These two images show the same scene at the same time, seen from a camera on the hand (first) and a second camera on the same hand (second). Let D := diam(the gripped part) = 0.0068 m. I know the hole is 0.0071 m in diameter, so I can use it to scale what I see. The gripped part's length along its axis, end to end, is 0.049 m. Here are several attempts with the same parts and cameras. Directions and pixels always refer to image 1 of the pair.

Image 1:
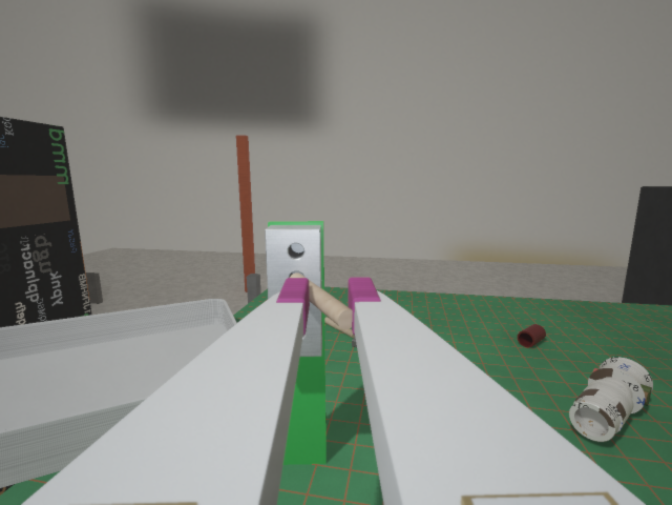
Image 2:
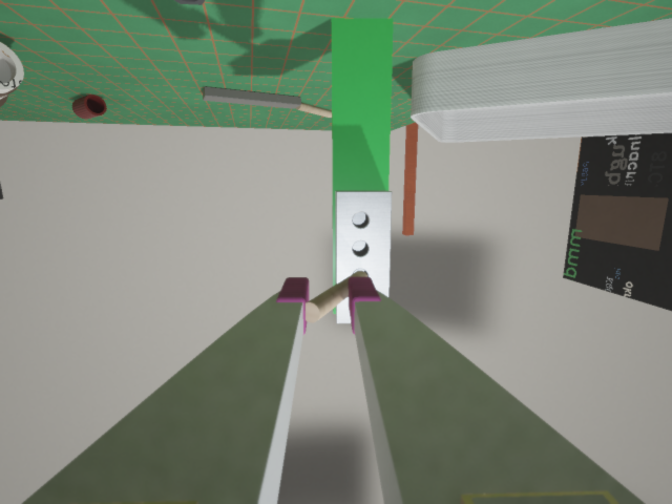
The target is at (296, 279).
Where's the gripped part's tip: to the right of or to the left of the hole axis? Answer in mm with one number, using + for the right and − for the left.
0.0
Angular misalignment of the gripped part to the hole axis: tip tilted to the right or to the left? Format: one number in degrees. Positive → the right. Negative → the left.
-24
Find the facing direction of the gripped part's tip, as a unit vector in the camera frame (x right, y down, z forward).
[-0.44, -0.19, 0.88]

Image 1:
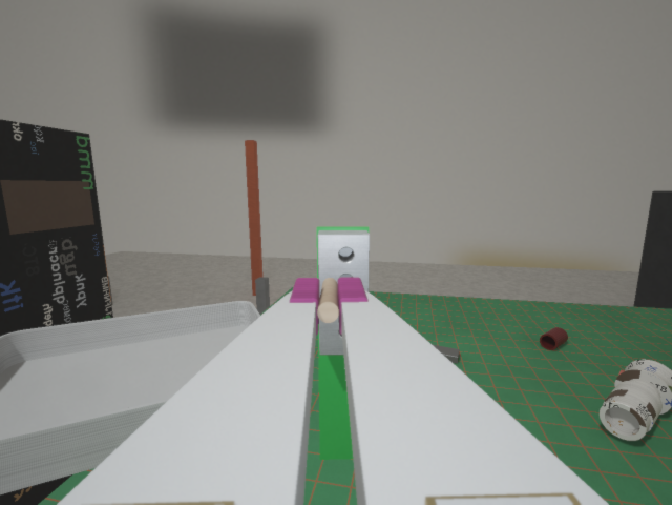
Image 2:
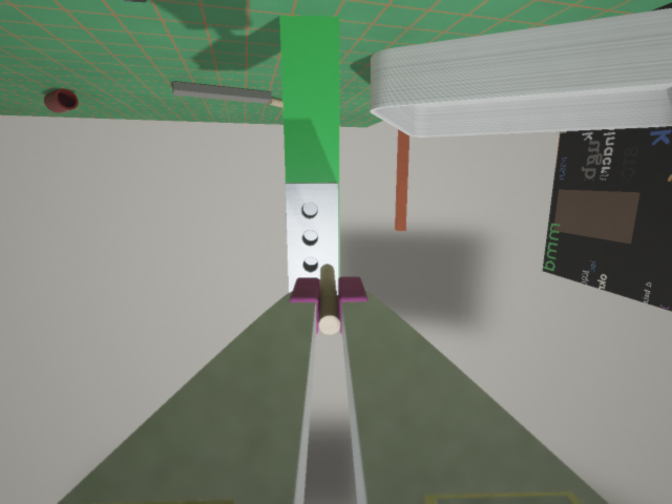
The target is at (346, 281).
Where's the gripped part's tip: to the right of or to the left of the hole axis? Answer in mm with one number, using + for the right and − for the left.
-7.7
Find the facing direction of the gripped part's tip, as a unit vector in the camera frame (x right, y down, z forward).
[-0.01, -0.09, 1.00]

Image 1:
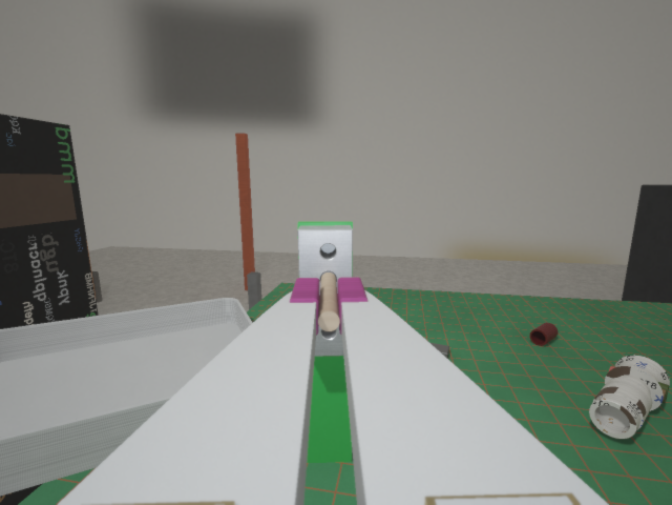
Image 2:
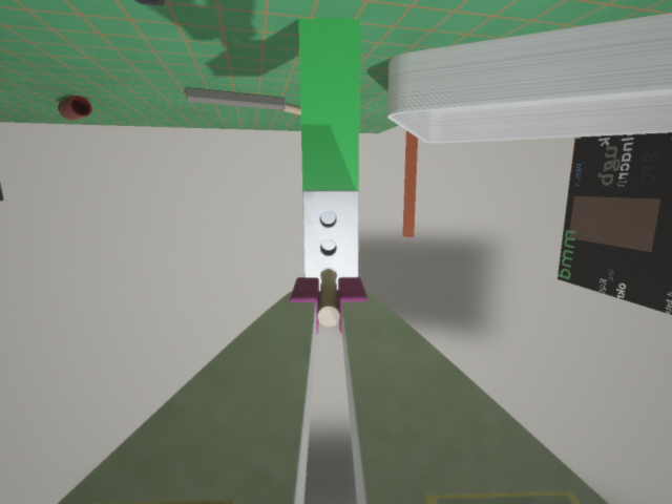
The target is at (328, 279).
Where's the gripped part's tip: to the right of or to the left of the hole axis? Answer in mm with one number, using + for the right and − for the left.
0.0
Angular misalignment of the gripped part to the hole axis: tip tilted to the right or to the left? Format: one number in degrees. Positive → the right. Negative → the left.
0
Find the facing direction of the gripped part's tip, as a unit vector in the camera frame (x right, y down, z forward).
[-0.02, -0.20, 0.98]
